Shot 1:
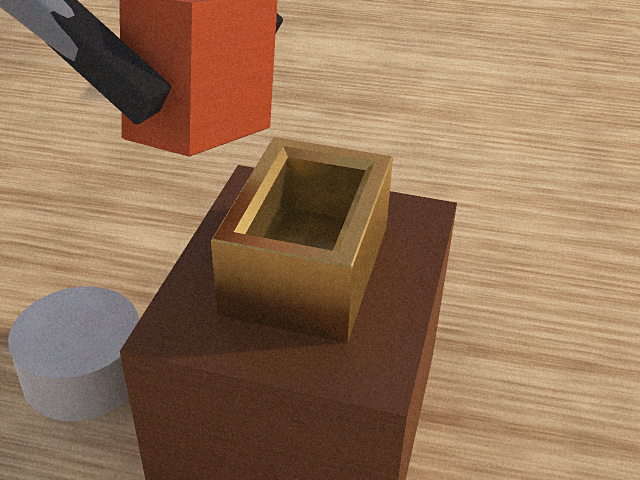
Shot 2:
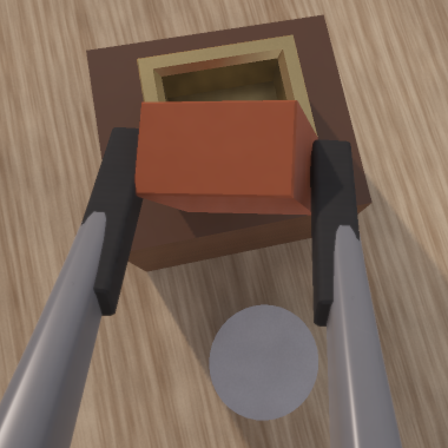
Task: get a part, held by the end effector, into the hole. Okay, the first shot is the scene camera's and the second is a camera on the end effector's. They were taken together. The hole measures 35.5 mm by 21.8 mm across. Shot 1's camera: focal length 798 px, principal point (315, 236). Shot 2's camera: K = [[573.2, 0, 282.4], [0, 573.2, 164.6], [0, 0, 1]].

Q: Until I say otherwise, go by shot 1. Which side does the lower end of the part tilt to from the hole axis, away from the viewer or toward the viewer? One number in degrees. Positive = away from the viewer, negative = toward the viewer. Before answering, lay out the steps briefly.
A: If it were straight, the part would be seen about 59° from end-on
It's seen about 74° from end-on
Its rear end leans 74 - 59 = 15° away from the viewer, so its lower end points toward the viewer
=> -15
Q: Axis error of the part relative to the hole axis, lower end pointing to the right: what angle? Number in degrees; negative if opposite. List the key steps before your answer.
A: Lower end at (199, 133)
30 mm back along its center line: (202, 9)
If it were straight, that would be at (189, 18)
The difference has a component of 11.0 px to the right
At about 4.41 px/mm, that's 11.0 / 4.41 = 2.5 mm
Its rear end leans asin(2.5 / 30) = 5° that way, so its lower end points to the left
=> -5
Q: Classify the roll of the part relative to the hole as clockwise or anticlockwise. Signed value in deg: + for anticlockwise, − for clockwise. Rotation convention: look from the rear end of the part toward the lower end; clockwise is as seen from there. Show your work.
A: Across its lower end, its midline runs from (169, 126) to (231, 141)
Matched to the hole, that would run from (163, 128) to (235, 139)
So it's rolled about 15° clockwise
=> -15
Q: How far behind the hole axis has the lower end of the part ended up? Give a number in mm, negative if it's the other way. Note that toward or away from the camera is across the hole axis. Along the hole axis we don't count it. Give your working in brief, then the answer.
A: Shot 1: lower end at (199, 133), hole at (308, 194)
Shot 2: lower end at (252, 175), hole at (226, 98)
Let g be the gap along the axis, d the offset away from shot 1's camera, and s the offset to the right in shot 1
s ≈ -26.7 mm
In shot 1 it looks 14.6 mm out along the axis: 0.81 g + 0.59 d + 0.05 s = 14.6
In shot 2 it looks 6.4 mm across the axis (right is positive): -0.87 d - 0.5 s = 6.4
Solving: g = 13.9 mm, d = 8.0 mm
=> 8.0
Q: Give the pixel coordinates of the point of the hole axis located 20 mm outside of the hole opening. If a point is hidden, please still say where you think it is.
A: (309, 126)
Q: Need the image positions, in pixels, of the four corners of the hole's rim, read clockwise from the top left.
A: (287, 150), (366, 163), (332, 245), (244, 228)
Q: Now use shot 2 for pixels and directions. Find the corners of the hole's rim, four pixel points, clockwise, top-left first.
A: (160, 73), (277, 55), (293, 122), (172, 143)
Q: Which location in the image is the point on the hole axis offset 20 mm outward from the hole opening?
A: (226, 69)
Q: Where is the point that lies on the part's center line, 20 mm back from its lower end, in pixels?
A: (231, 160)
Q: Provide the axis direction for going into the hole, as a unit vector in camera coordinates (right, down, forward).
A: [-0.09, 0.26, 0.96]
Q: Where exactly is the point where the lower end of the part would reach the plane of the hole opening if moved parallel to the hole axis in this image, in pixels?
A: (250, 187)
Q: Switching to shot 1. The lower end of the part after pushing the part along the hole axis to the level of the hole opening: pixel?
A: (203, 179)
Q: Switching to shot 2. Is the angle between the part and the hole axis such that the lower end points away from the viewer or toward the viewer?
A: away
